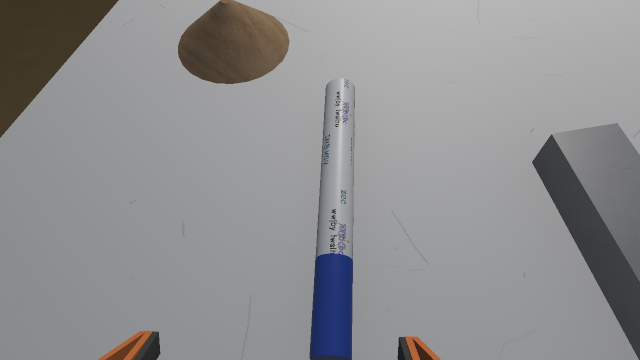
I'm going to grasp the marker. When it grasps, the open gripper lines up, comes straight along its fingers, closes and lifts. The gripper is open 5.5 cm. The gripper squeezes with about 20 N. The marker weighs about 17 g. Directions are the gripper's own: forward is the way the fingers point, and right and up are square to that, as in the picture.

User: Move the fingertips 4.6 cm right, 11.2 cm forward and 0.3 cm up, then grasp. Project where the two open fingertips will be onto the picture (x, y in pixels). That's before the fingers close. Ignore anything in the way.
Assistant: (342, 203) and (459, 205)

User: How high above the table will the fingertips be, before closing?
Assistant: 0.4 cm

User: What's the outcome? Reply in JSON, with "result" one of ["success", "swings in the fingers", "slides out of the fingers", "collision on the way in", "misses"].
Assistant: {"result": "collision on the way in"}

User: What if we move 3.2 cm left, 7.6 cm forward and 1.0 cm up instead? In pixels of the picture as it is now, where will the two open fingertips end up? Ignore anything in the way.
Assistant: (146, 206) and (287, 209)
